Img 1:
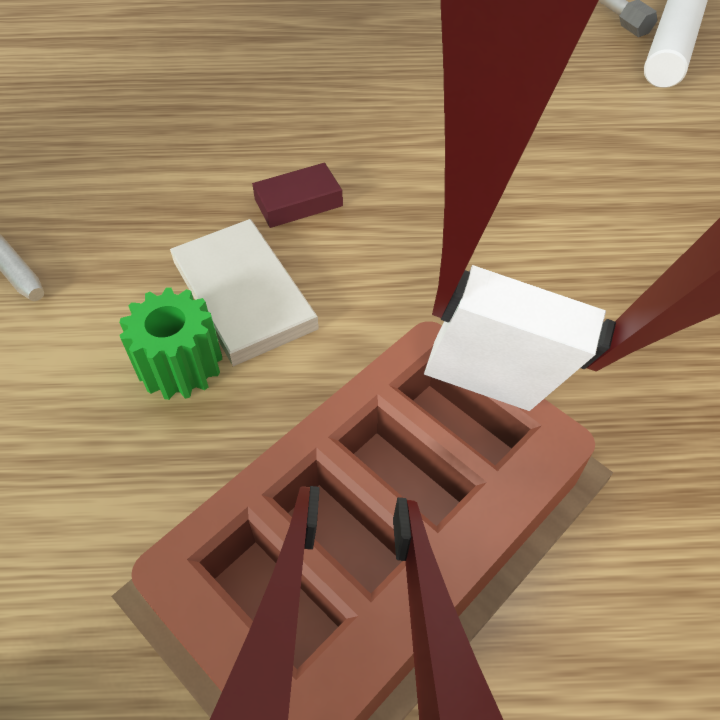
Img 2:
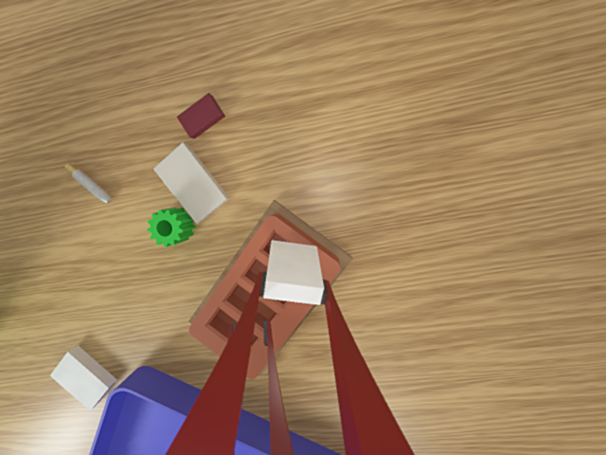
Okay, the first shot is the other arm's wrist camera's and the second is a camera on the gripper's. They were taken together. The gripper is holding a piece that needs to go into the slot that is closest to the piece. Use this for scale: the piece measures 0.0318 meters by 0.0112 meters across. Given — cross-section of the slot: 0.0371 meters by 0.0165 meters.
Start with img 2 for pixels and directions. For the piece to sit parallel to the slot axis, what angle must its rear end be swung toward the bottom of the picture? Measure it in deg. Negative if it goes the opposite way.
-16.4

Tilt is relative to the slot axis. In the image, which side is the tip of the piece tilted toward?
Left

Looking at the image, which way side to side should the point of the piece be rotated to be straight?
Right

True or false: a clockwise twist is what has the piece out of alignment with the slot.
False

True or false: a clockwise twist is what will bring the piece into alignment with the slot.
True

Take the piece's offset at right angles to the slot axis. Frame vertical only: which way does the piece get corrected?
Toward the bottom

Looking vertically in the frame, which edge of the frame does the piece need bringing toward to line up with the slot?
The bottom edge
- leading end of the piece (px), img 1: (481, 375)
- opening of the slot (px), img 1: (463, 404)
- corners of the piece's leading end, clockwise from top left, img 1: (435, 340), (538, 376), (529, 411), (423, 374)
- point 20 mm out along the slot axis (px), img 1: (471, 364)
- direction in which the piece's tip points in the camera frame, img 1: [-0.07, 0.32, 0.95]
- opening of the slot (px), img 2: (288, 256)
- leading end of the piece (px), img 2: (293, 250)
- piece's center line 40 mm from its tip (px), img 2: (293, 283)
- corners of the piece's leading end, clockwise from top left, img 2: (271, 240), (316, 246), (313, 259), (269, 254)
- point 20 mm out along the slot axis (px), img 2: (284, 263)
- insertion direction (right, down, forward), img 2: [0.12, -0.11, 0.99]
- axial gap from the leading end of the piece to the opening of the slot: 6.8 mm
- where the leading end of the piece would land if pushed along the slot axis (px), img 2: (294, 248)
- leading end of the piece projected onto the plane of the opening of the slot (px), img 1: (478, 388)

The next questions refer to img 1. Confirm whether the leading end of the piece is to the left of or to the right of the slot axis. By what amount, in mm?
right, 3.2 mm

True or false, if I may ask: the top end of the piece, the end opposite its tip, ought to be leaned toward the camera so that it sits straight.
False

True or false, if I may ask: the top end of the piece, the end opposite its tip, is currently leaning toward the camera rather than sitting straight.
True
